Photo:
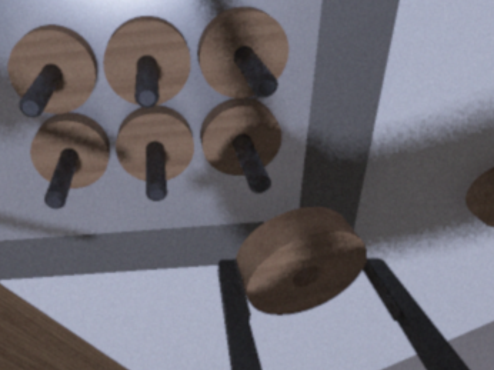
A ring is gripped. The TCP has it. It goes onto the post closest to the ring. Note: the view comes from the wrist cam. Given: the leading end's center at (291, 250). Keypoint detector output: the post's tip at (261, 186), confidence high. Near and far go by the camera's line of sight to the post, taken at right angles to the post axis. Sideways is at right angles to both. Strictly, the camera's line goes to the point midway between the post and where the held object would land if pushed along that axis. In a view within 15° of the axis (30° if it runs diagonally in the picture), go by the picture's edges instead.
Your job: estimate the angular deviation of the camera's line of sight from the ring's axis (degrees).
57

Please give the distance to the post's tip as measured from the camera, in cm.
20.4 cm

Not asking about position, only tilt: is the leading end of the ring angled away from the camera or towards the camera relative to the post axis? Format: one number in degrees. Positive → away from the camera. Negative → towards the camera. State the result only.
-10

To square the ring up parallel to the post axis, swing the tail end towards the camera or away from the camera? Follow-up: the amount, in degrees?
10 deg towards

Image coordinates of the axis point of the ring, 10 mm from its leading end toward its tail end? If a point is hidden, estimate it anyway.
(303, 271)

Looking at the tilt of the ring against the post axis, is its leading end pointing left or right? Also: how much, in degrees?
7 deg left

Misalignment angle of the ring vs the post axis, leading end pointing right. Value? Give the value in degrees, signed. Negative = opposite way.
-7
